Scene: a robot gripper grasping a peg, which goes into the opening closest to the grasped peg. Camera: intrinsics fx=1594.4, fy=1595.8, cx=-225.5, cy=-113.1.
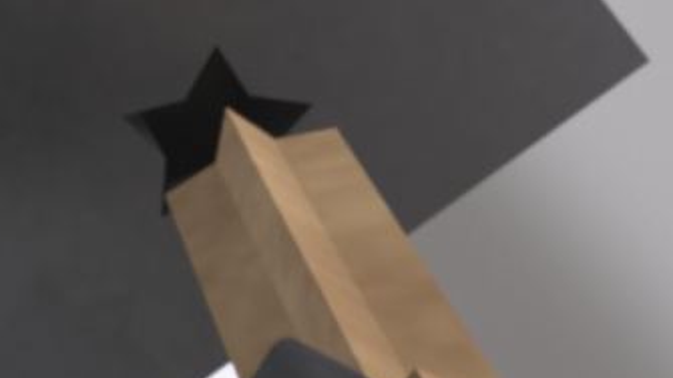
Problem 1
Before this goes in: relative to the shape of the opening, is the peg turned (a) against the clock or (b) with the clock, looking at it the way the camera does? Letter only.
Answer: a
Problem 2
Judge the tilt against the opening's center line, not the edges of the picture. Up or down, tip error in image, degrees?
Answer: Up 5.8°
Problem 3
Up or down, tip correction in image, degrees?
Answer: Down 5.8°
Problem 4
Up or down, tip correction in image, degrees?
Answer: Down 5.8°
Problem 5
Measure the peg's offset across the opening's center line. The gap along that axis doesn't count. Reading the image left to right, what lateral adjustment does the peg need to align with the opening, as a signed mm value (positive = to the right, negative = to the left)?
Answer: -0.9 mm
